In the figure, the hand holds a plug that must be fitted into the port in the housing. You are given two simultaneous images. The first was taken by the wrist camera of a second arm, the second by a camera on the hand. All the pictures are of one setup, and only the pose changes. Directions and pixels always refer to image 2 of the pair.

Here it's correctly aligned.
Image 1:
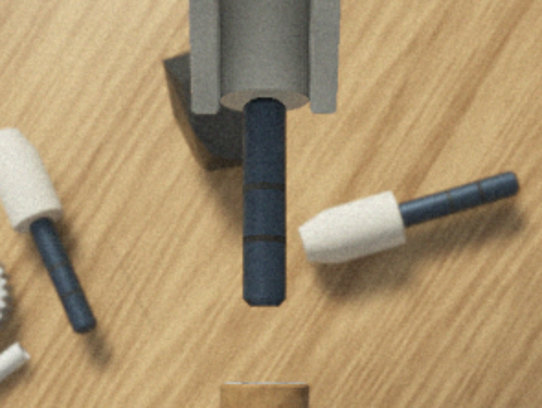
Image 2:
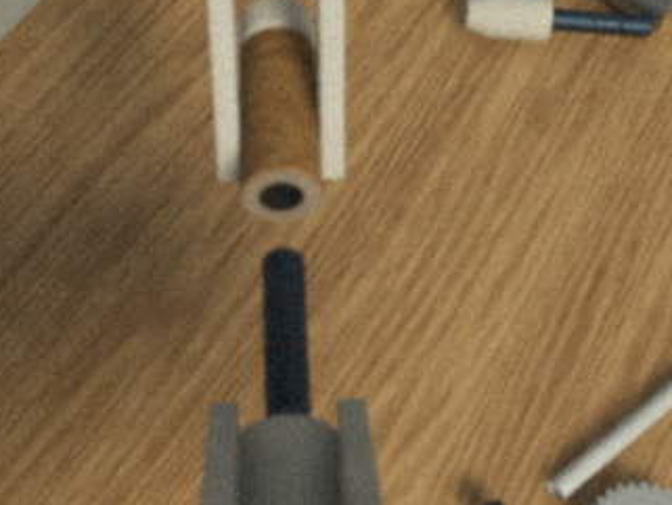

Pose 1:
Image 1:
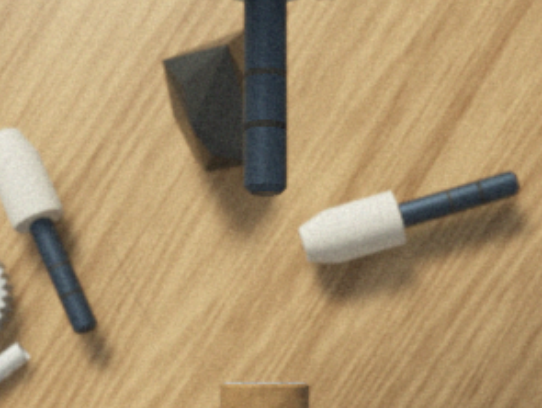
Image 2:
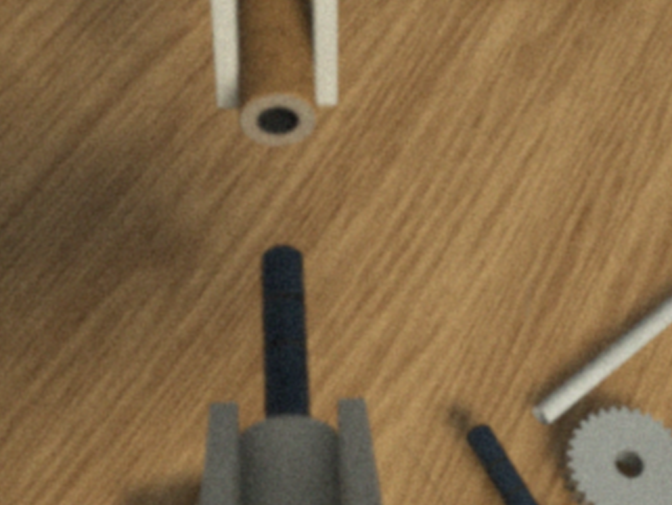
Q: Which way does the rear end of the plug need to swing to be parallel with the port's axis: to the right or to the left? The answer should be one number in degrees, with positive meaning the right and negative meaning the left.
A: 0.0
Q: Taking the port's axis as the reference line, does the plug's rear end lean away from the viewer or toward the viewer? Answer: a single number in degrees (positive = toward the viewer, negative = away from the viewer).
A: 0.0
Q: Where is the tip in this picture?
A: (281, 252)
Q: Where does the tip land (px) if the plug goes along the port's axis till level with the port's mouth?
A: (276, 113)
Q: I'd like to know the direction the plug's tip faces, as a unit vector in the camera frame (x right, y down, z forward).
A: [-0.04, -0.83, 0.56]

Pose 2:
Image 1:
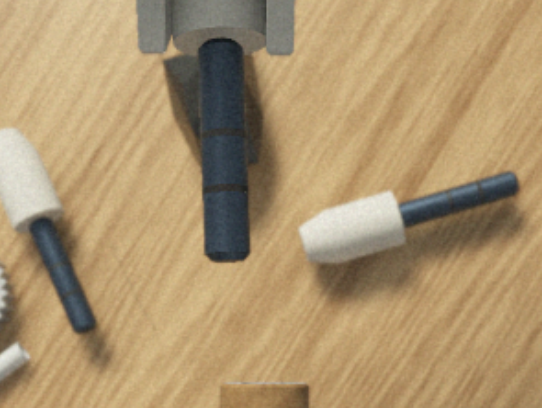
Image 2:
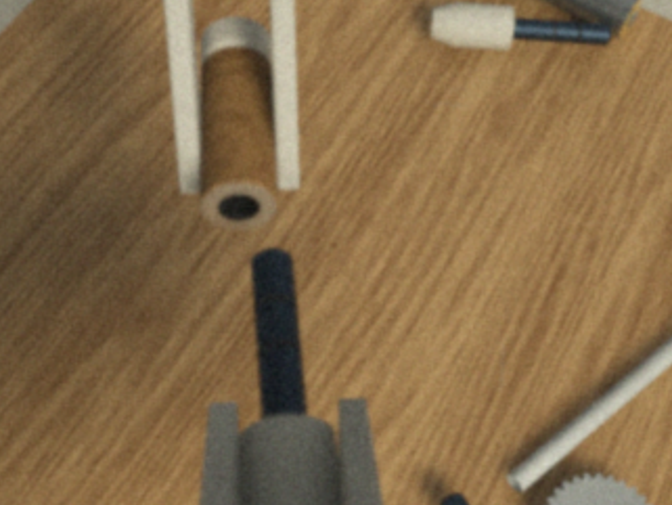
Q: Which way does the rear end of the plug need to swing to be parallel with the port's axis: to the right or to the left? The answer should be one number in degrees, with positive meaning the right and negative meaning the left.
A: -2.0
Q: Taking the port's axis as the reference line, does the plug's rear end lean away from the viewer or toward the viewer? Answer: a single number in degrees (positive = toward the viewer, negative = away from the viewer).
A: 0.1
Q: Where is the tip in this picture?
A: (271, 256)
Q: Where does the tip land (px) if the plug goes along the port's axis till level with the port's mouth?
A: (268, 170)
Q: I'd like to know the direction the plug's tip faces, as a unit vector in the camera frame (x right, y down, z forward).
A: [-0.08, -0.81, 0.58]

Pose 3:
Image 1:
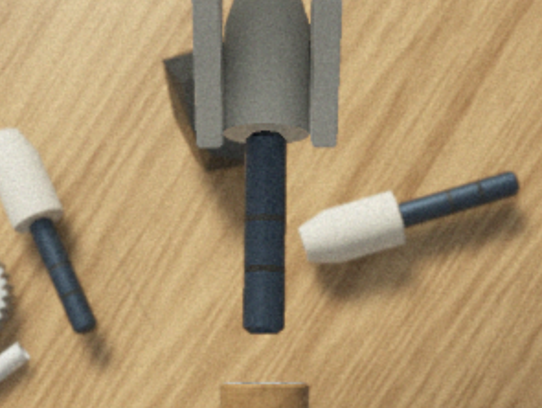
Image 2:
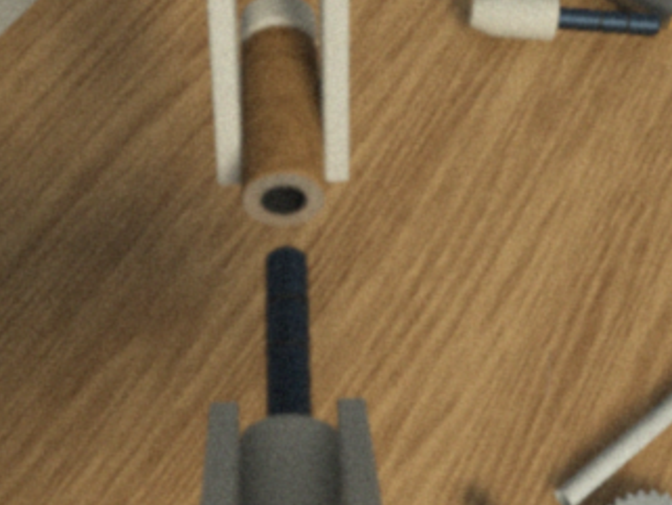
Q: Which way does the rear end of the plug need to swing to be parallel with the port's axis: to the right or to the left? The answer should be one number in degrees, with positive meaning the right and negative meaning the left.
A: 0.7
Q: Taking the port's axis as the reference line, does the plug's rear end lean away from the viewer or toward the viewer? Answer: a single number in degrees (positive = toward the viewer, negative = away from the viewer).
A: -0.6
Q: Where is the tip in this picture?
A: (286, 254)
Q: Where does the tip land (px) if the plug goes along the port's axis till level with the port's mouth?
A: (285, 215)
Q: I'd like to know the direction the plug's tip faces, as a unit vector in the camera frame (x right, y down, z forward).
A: [-0.02, -0.82, 0.57]
